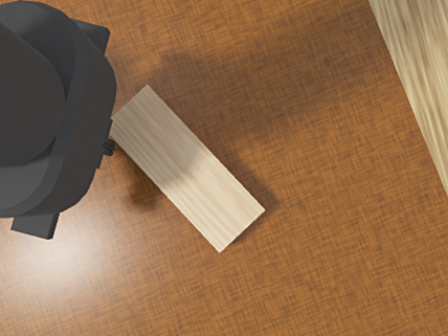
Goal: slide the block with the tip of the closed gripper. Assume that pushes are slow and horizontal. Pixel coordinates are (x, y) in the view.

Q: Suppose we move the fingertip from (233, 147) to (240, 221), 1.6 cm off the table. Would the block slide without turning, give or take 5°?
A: No
